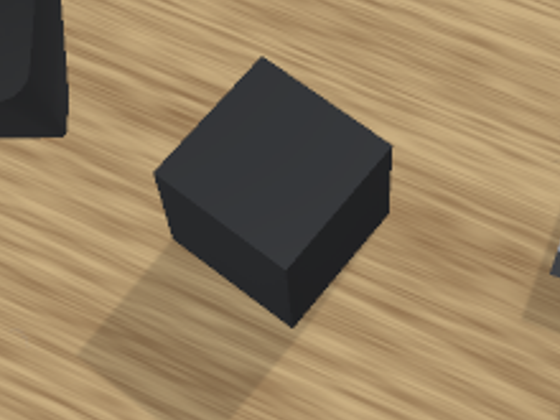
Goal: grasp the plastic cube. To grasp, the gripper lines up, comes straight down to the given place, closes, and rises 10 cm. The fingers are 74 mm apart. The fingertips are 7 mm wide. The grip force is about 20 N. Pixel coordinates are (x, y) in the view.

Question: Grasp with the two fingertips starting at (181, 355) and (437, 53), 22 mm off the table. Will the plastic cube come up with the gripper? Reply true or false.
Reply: true
